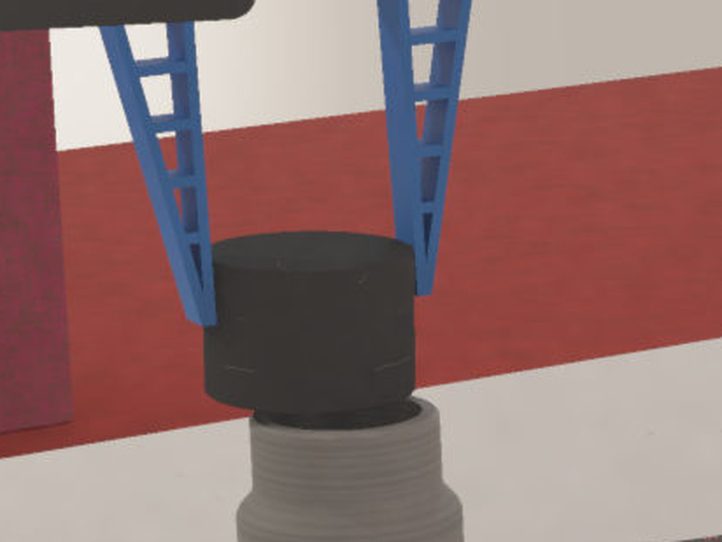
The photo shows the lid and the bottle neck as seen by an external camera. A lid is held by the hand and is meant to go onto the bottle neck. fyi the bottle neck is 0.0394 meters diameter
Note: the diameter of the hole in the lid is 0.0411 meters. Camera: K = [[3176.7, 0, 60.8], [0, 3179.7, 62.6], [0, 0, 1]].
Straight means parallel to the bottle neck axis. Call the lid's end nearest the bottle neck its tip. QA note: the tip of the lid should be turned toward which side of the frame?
Right
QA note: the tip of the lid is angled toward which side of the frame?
Left
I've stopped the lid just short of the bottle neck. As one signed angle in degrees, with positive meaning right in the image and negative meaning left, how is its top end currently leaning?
2.0°
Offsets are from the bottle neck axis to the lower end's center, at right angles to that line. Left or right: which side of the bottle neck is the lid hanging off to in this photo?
left
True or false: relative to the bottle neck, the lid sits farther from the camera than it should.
True
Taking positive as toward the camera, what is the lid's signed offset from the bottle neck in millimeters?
-9.2 mm
